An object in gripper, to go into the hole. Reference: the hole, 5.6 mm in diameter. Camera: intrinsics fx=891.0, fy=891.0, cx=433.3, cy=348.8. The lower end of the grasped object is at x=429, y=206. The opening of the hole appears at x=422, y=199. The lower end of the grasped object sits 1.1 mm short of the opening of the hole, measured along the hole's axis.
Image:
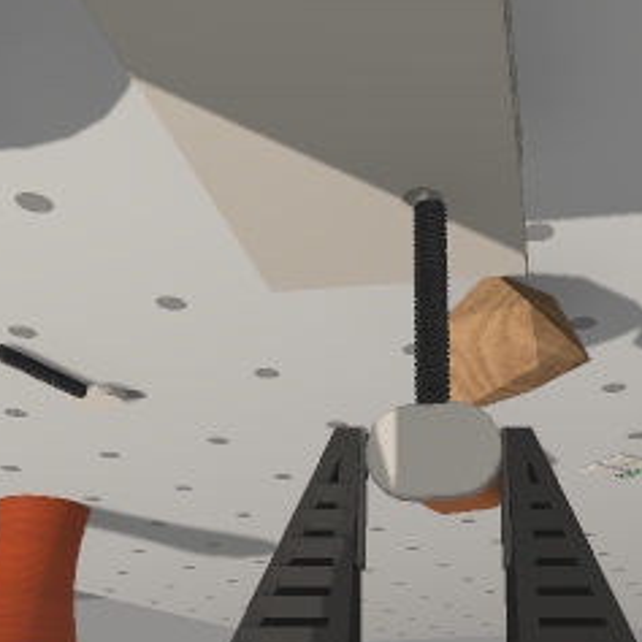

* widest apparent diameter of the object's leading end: 32 px
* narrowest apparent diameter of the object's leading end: 18 px
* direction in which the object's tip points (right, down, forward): [-0.02, -0.92, 0.39]
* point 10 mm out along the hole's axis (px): x=421, y=257
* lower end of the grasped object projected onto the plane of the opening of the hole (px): x=429, y=200
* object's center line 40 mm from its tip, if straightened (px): x=429, y=465
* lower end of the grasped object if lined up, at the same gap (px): x=422, y=205
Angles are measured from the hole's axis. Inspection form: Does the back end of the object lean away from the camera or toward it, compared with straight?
The back end leans 2° away from the camera.
